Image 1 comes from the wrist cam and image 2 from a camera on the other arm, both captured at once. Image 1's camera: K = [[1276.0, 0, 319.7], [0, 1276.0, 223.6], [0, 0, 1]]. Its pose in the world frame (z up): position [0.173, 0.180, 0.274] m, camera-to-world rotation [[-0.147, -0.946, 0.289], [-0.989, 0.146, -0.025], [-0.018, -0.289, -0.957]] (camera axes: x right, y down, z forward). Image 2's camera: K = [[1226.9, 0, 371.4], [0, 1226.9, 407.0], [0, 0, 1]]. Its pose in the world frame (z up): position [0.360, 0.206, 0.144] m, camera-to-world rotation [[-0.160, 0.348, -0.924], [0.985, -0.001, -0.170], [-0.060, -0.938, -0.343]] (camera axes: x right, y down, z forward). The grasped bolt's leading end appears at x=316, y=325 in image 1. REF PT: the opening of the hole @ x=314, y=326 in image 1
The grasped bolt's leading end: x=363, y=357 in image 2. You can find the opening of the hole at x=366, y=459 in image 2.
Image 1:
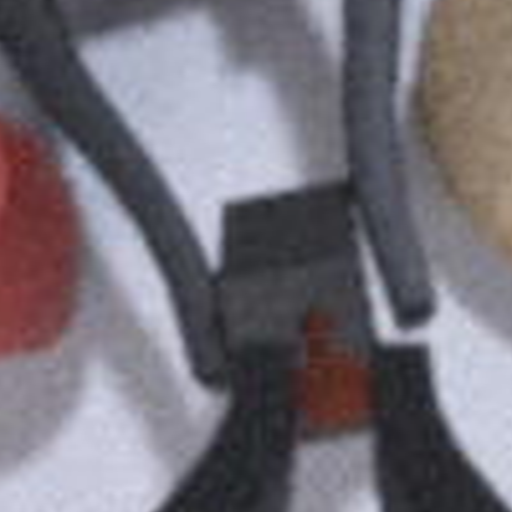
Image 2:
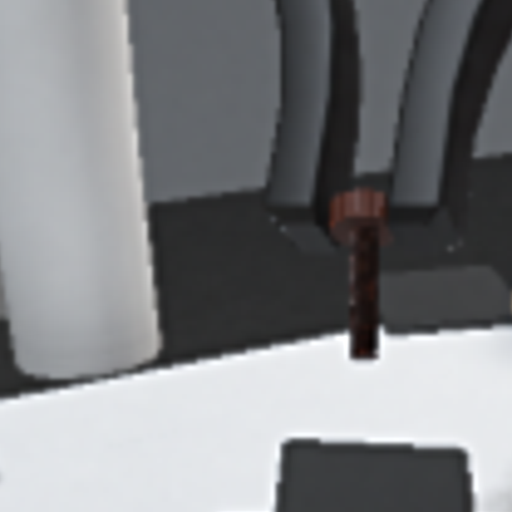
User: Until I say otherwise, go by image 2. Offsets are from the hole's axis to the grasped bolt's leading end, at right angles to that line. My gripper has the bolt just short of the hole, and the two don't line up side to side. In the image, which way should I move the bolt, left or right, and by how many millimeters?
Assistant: Right, 2 mm

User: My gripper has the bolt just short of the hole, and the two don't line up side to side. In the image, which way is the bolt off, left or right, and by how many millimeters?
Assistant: Left, 2 mm
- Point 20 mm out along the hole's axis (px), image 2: x=379, y=316
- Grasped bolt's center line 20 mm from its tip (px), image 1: x=333, y=392
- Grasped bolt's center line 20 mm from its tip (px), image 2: x=365, y=217
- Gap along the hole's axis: 12 mm
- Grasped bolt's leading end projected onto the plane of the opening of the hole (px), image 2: x=355, y=447
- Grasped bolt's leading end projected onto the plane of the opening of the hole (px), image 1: x=313, y=291
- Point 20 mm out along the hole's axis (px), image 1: x=320, y=388

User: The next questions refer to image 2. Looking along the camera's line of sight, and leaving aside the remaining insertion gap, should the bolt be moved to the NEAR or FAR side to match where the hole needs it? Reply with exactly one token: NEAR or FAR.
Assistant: FAR

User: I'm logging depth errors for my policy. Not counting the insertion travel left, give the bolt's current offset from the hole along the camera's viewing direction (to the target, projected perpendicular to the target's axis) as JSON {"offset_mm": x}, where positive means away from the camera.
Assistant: {"offset_mm": -6}

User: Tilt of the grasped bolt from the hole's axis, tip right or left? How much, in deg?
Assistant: Right, 4 degrees

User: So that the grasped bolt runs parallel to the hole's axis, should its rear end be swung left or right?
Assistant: Right
